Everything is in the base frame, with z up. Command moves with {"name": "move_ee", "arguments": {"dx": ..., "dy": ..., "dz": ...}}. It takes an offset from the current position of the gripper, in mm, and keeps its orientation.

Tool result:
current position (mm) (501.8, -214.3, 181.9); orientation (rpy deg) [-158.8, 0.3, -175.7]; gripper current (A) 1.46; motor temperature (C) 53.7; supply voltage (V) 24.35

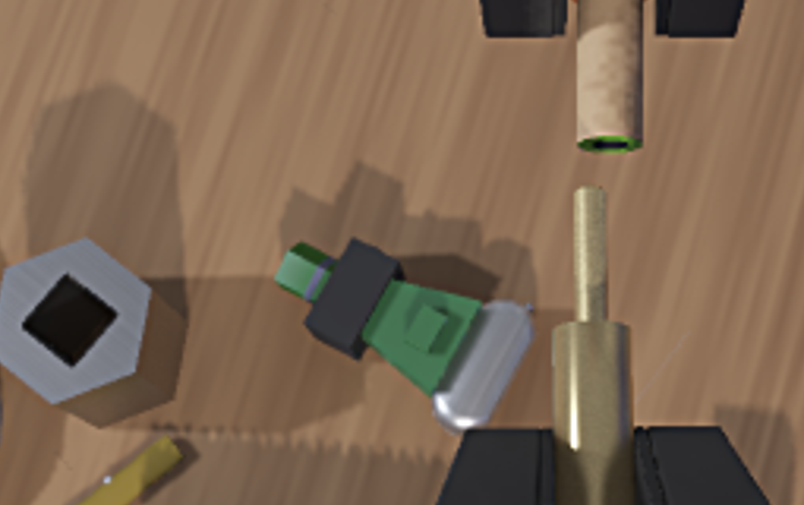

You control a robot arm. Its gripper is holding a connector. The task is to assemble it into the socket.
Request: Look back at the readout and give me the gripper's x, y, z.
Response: (501.8, -214.3, 181.9)
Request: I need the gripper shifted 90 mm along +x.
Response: {"name": "move_ee", "arguments": {"dx": 90.0, "dy": 0.0, "dz": 0.0}}
